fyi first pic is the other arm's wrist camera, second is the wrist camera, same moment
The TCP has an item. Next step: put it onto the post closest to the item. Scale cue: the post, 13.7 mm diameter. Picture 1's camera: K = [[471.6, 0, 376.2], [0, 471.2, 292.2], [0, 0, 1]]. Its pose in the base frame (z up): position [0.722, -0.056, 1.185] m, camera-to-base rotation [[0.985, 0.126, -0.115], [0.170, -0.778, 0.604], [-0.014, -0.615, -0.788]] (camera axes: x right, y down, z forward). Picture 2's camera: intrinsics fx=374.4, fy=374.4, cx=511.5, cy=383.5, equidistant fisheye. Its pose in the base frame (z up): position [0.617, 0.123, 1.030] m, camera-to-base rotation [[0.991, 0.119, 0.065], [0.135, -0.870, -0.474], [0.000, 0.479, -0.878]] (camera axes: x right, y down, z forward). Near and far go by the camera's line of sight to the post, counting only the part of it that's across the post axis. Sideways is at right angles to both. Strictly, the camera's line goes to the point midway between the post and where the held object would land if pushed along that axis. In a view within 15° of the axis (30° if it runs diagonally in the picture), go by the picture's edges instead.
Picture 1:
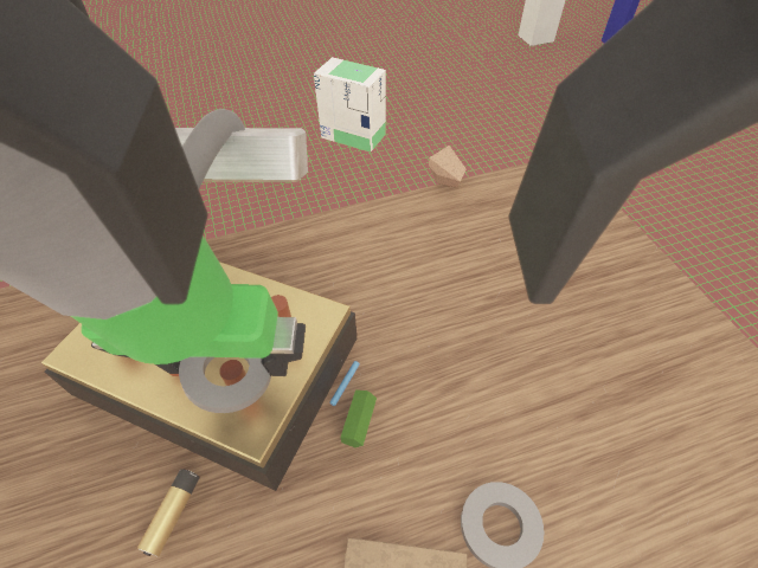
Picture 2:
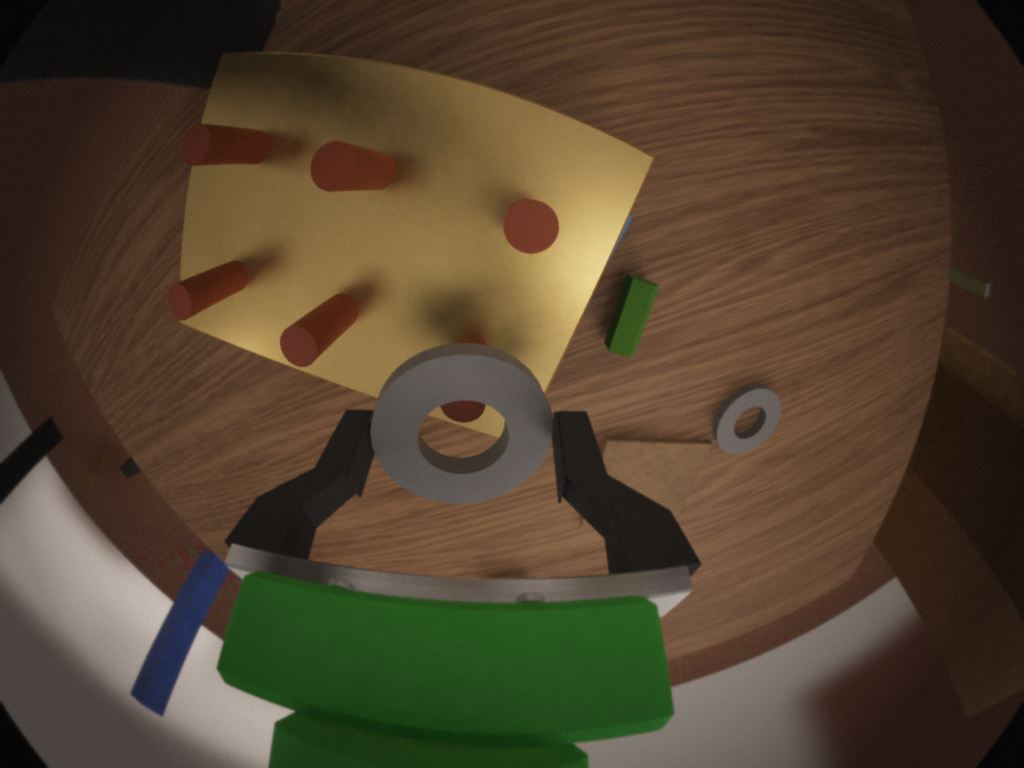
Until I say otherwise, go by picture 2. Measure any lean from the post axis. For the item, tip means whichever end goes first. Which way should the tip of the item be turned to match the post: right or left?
Right
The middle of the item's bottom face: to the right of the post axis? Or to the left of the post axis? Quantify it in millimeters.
1.0 mm right
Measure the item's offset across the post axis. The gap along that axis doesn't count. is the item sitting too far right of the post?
yes
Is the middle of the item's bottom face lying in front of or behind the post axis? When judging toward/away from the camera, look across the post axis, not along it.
Behind
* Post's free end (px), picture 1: (231, 369)
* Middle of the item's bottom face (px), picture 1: (227, 372)
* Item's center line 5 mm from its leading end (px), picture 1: (226, 368)
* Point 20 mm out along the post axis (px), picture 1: (221, 352)
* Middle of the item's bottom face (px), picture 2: (461, 423)
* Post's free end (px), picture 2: (462, 403)
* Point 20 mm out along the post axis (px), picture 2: (453, 445)
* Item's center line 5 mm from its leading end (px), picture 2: (462, 434)
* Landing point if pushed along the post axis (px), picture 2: (463, 415)
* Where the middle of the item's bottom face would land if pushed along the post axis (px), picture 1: (229, 375)
